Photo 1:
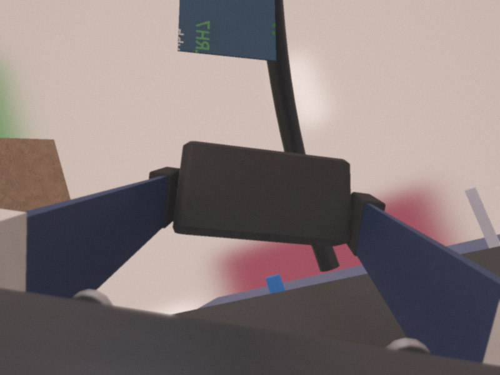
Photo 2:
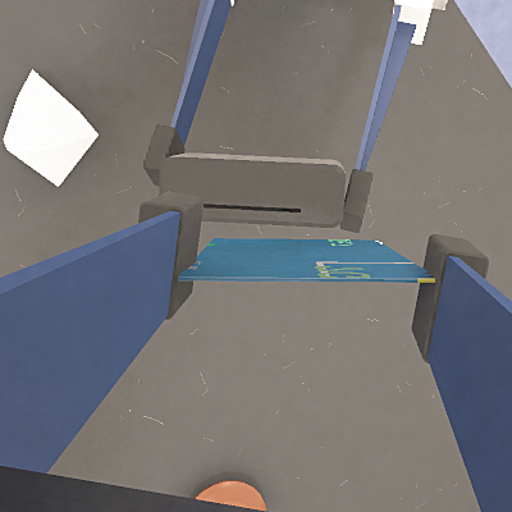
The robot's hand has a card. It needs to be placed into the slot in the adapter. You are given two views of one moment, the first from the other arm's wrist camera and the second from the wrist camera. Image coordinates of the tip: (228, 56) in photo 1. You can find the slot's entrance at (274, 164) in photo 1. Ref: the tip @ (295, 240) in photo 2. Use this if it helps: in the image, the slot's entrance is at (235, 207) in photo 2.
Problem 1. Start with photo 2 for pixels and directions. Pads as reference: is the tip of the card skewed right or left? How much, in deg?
4° left
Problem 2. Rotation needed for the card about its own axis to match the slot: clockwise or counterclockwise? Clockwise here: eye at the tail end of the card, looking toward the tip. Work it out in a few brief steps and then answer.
Across its tip, its midline runs from (217, 239) to (372, 241)
Matched to the slot, that would run from (218, 236) to (372, 243)
So it's rolled about 2° counterclockwise
Final answer: Clockwise
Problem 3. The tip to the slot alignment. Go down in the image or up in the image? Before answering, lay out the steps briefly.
Tip at (295, 240), slot at (235, 207)
Gap along the axis ≈ 60.1 mm
Pushed straight in, it lands at (303, 215)
Its miss has a component of 7.8 px down in the image
Scale that way ≈ 2.38 px/mm
Offset = 7.8 / 2.38 = 3.3 mm
Final answer: Up
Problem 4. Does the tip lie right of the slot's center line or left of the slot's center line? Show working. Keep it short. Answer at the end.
Tip at (295, 240), slot at (235, 207)
Gap along the axis ≈ 60.1 mm
Pushed straight in, it lands at (303, 215)
Its miss has a component of 67.6 px right
Scale that way ≈ 2.39 px/mm
Offset = 67.6 / 2.39 = 28.3 mm
Final answer: Right
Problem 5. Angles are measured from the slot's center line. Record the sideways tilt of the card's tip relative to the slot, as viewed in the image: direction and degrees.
Left, 5°
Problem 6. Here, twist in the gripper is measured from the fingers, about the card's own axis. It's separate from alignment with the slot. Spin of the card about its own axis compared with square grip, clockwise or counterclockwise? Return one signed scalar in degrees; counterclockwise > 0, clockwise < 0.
8
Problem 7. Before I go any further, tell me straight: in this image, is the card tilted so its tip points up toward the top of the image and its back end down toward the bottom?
No
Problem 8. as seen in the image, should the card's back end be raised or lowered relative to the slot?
it should be lowered.
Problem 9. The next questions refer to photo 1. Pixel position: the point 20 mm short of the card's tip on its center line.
(228, 23)
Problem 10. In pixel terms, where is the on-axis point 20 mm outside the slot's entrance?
(276, 128)
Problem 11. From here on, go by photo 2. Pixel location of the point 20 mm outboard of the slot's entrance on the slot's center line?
(228, 213)
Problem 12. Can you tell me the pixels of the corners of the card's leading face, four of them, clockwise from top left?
(217, 238), (372, 239), (372, 242), (217, 240)
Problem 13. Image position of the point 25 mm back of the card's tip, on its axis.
(298, 248)
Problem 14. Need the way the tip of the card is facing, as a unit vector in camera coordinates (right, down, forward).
[-0.03, -0.10, 0.99]
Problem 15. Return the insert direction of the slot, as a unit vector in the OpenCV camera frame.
[0.05, -0.17, 0.98]
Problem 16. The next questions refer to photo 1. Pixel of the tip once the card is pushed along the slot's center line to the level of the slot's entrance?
(218, 159)
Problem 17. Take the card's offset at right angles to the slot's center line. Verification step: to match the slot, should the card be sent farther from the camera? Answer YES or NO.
YES
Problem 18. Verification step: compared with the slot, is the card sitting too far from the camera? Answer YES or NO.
NO
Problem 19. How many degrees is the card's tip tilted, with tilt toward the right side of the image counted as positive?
4°
